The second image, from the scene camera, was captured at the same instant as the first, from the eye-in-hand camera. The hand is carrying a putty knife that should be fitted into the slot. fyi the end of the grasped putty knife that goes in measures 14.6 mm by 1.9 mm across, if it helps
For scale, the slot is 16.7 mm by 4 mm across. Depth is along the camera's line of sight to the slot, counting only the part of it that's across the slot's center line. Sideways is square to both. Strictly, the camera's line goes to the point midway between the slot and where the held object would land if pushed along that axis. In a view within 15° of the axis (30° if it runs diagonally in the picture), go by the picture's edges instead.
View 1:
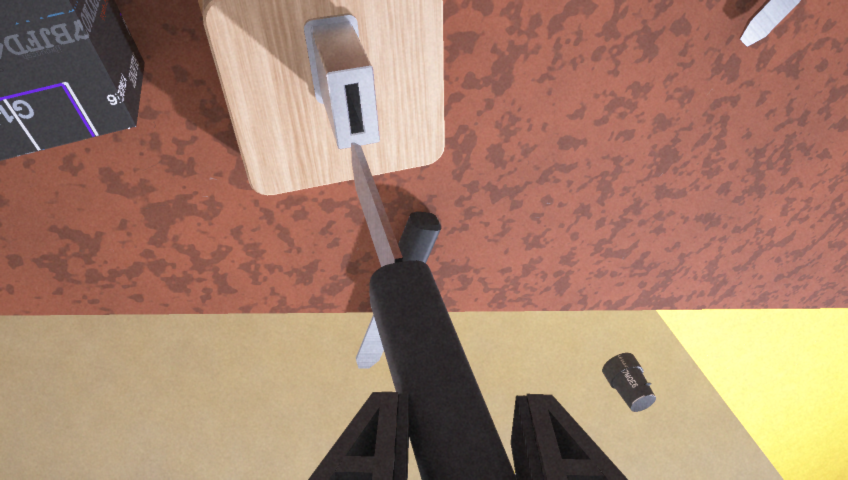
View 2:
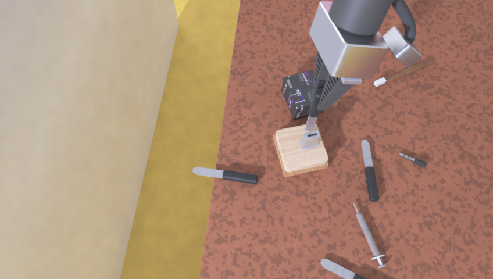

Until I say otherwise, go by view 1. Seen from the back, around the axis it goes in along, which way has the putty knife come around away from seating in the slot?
Clockwise
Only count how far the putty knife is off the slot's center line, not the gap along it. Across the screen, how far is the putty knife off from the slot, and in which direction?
5.0 mm to the left
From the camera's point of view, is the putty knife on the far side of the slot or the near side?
The far side
